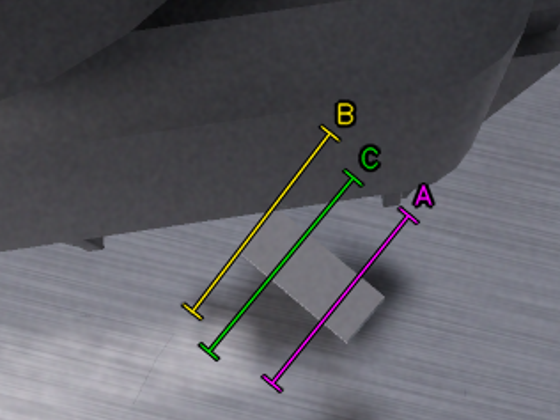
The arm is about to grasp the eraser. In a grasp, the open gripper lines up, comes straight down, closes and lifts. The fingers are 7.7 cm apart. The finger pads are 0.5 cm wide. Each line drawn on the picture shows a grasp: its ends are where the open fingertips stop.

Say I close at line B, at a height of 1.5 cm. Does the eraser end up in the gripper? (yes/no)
no
